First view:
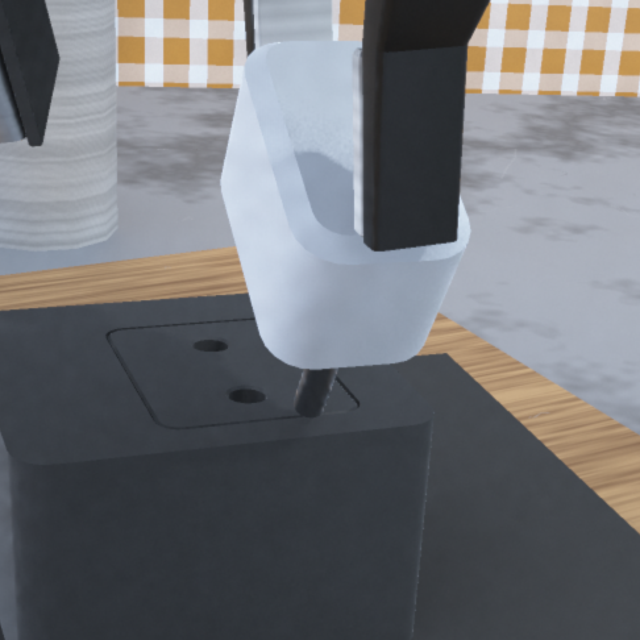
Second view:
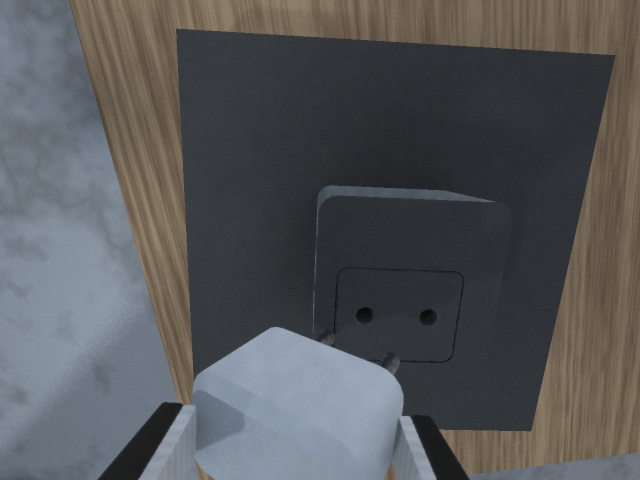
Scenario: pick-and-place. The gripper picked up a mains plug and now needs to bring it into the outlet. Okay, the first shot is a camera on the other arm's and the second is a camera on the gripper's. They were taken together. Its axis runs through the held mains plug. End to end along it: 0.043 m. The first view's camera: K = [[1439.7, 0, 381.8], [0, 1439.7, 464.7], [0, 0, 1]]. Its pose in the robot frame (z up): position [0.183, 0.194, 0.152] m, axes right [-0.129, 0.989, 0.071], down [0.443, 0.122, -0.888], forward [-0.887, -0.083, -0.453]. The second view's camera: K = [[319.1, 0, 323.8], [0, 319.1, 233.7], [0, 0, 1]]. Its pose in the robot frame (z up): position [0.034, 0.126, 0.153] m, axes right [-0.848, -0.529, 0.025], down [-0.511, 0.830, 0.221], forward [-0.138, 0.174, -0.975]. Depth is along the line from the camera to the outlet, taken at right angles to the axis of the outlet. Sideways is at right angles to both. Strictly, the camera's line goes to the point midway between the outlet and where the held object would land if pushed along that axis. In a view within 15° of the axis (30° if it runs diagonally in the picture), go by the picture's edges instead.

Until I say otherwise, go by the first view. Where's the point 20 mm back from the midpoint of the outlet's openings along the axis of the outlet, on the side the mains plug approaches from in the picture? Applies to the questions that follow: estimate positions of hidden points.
[231, 238]
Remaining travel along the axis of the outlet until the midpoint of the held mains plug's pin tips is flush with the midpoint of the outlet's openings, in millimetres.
7 mm
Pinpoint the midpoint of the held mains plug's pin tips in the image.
[292, 351]
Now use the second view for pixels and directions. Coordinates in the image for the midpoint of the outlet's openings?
[396, 317]
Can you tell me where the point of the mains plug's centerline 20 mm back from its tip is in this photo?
[323, 387]
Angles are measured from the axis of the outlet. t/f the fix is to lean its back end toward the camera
false
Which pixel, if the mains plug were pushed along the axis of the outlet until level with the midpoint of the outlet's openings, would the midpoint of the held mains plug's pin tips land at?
[356, 333]
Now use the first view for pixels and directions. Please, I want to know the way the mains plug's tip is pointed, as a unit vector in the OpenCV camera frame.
[-0.23, 0.53, 0.81]
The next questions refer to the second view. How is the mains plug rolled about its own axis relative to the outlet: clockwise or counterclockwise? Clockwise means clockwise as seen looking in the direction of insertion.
clockwise
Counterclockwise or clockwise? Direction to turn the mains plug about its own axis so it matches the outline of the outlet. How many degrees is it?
2° counterclockwise
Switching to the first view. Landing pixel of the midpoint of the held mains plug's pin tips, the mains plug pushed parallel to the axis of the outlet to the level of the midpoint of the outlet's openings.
[290, 396]
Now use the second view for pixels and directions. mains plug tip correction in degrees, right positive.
-28
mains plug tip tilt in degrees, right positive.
28
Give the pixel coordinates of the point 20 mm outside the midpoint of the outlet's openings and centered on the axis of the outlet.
[418, 357]
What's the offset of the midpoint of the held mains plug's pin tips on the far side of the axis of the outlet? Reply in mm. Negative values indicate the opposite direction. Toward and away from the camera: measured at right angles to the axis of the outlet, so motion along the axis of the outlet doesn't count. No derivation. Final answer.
1
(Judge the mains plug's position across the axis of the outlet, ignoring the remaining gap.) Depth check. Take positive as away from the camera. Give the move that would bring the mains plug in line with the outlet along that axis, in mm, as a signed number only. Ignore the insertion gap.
-1
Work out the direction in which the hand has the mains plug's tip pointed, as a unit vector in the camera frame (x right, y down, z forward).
[0.49, -0.15, 0.86]
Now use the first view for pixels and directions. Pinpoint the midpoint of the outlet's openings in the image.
[228, 368]
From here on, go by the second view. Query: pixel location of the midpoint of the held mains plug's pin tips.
[359, 347]
